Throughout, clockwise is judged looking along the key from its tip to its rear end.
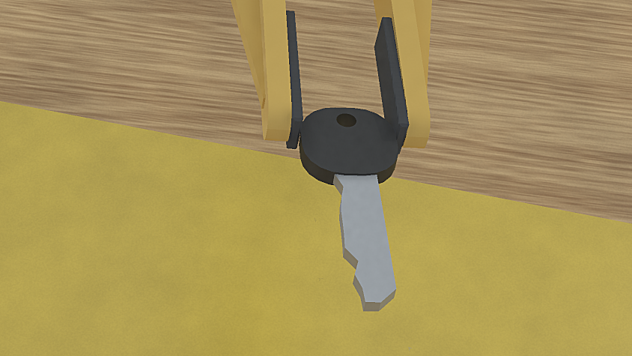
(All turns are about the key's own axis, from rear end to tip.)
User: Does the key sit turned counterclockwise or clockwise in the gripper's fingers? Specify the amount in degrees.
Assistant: counterclockwise, 2°
